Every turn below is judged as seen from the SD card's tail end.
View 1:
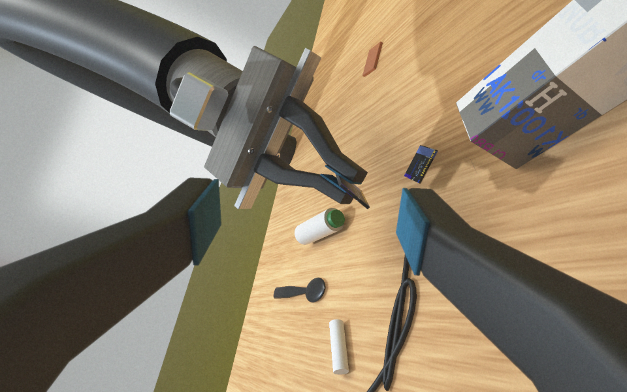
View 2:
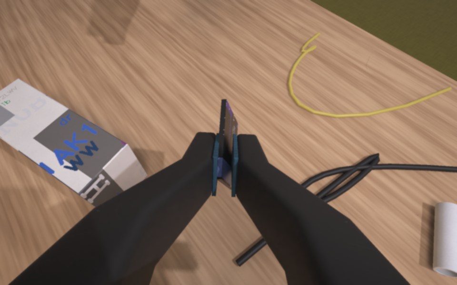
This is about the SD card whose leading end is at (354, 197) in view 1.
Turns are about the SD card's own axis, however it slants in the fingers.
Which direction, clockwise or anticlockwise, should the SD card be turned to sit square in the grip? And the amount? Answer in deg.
clockwise, 14 degrees
